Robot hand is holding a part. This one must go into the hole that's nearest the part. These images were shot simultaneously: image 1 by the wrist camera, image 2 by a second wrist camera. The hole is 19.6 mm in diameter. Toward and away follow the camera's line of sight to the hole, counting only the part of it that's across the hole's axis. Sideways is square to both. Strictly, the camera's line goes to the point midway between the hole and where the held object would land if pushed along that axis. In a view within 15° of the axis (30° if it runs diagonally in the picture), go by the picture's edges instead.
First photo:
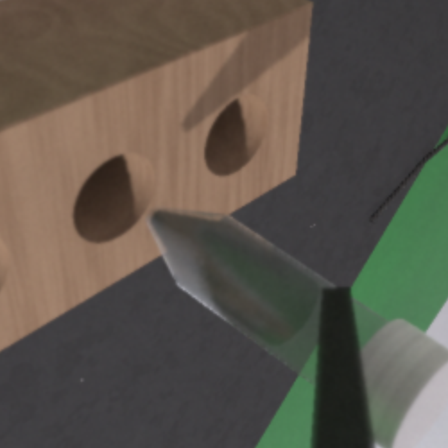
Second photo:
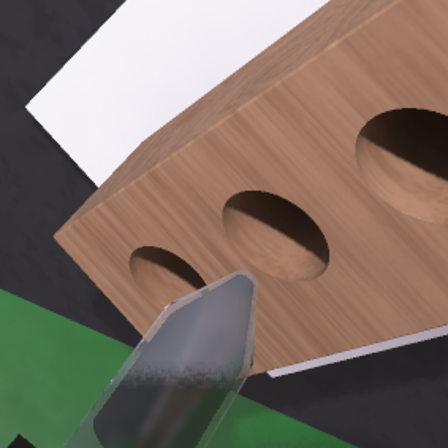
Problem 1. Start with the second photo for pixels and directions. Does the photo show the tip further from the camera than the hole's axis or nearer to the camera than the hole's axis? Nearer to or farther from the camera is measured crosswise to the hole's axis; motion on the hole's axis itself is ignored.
Further
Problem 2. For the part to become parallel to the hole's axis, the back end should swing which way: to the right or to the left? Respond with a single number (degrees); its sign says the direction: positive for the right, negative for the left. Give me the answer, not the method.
0
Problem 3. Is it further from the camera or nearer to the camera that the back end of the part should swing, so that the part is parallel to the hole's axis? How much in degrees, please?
0°
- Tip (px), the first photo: [154, 215]
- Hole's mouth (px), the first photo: [115, 199]
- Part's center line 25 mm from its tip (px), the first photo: [249, 282]
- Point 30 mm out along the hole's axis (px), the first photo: [225, 277]
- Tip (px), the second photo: [246, 279]
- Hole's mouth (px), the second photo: [273, 236]
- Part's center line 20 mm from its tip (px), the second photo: [187, 368]
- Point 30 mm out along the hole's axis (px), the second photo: [187, 365]
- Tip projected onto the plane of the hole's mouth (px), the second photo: [271, 242]
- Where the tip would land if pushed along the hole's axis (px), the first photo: [121, 192]
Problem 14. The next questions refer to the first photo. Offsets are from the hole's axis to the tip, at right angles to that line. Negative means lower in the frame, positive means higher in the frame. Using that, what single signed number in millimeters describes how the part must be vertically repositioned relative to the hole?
-1.6 mm
